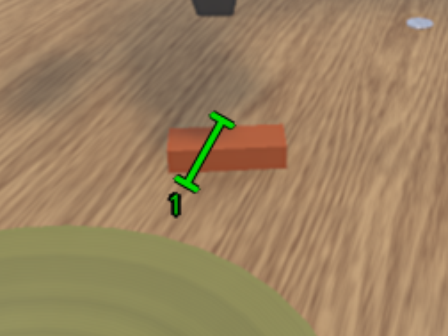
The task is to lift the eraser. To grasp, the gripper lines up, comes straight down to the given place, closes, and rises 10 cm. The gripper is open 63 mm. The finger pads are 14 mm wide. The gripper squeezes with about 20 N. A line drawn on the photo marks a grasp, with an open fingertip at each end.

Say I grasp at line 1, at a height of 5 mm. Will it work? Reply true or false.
true
